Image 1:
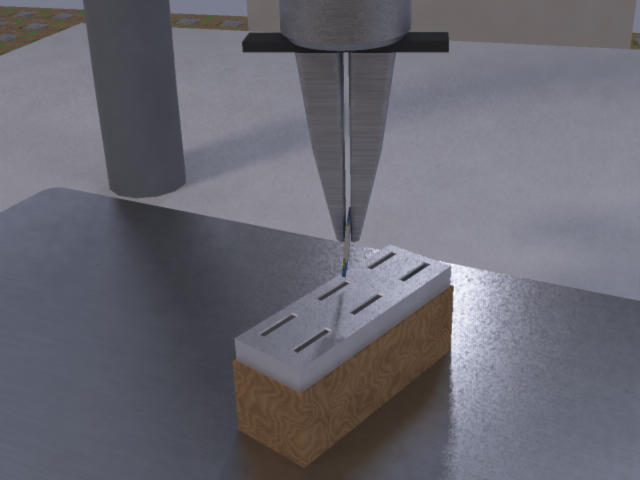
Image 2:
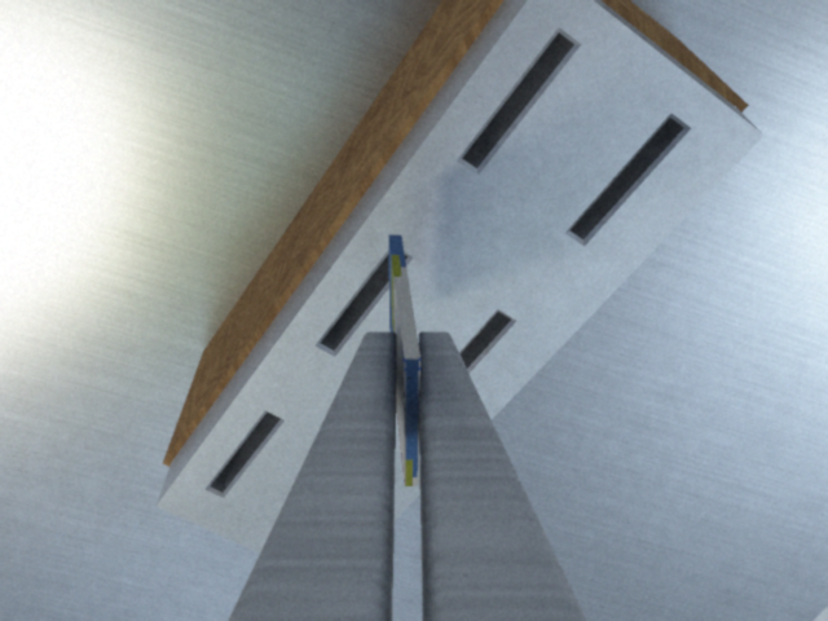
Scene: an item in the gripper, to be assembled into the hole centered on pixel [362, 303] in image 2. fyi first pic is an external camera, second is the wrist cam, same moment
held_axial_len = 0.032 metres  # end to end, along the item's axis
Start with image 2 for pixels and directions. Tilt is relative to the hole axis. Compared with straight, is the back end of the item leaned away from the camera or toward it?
Away from the camera
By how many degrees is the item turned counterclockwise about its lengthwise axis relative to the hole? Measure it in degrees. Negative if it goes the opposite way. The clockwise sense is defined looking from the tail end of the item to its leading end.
35
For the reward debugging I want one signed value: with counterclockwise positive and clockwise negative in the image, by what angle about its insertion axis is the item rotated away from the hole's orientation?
35°
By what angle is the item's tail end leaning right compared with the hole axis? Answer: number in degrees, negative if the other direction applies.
5
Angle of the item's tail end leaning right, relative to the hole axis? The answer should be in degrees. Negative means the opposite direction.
5
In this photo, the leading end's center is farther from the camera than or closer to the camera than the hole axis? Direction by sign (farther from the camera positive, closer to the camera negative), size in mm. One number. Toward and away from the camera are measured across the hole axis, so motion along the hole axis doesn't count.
-9
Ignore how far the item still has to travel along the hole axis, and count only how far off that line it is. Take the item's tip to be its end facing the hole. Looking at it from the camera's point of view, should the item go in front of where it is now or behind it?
behind
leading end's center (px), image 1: (345,266)
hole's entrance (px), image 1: (333,290)
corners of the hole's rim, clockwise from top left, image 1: (316,298), (345,280), (349,282), (321,300)
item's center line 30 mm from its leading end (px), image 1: (349,220)
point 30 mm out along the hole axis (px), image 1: (332,243)
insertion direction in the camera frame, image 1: [0.03, 0.89, 0.45]
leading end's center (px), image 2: (395,296)
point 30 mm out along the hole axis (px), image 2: (353,404)
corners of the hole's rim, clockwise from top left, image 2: (393,249), (408,258), (333,353), (319,345)
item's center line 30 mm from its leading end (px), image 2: (410,416)
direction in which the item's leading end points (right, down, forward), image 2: [-0.08, -0.58, 0.81]
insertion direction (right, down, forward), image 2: [0.00, -0.53, 0.85]
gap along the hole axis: 11 mm
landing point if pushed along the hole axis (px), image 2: (396,264)
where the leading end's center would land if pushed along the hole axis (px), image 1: (345,283)
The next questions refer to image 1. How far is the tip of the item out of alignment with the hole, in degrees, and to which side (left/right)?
5 degrees, left
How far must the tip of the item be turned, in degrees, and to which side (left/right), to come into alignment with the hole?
5 degrees, right
